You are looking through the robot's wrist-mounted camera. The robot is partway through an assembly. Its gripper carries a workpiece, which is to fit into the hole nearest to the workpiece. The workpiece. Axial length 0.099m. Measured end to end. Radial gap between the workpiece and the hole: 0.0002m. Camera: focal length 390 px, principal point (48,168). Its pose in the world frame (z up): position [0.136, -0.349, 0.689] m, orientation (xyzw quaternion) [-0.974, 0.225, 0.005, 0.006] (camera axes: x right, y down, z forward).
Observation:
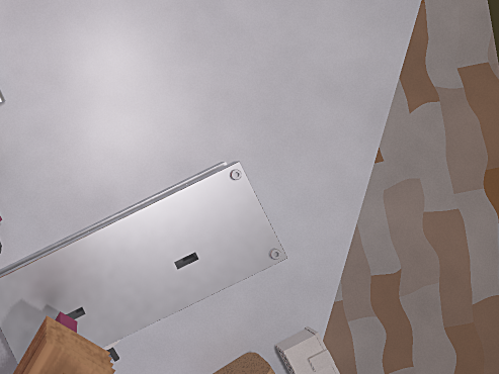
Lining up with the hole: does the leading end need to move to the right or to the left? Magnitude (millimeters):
Right, 9 mm
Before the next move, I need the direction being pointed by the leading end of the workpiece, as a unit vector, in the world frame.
[0.00, 0.00, -1.00]
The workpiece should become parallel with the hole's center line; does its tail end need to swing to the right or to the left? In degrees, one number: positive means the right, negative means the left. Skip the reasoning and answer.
0
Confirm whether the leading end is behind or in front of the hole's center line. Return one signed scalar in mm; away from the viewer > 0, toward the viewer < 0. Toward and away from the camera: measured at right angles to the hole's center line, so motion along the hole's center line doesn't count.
-1
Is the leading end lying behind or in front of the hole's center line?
In front
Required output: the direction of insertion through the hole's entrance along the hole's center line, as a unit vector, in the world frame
[0.00, 0.00, -1.00]
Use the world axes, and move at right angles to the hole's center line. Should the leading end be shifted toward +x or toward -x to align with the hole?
+x
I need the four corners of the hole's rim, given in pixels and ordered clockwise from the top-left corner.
(60,317), (82,306), (85,314), (64,324)
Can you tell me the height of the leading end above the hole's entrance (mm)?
11 mm
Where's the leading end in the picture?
(56,322)
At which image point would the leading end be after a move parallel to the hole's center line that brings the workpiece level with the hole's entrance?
(56,315)
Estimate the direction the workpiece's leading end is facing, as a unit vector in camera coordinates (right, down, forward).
[0.01, 0.01, 1.00]
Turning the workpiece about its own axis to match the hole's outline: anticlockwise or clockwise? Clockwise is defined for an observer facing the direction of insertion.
Clockwise
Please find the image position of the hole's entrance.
(73,315)
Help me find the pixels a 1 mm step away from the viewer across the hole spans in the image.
1.9
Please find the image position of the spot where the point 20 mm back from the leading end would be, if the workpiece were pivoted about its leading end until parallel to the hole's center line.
(56,340)
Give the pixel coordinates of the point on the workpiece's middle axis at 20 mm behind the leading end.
(56,340)
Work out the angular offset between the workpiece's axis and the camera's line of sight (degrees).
21°
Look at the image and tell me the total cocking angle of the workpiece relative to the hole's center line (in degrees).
0°
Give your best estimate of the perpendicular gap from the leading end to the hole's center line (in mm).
9 mm
